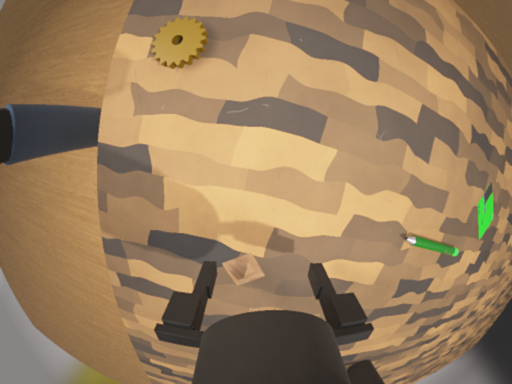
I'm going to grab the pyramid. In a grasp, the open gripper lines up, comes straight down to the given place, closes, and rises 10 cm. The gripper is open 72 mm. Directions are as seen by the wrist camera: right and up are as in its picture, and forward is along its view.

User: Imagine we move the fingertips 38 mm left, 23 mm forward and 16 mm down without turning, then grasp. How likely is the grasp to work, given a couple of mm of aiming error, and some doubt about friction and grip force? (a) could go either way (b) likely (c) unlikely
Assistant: c

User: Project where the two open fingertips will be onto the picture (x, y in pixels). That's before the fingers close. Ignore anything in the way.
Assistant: (183, 271) and (260, 277)
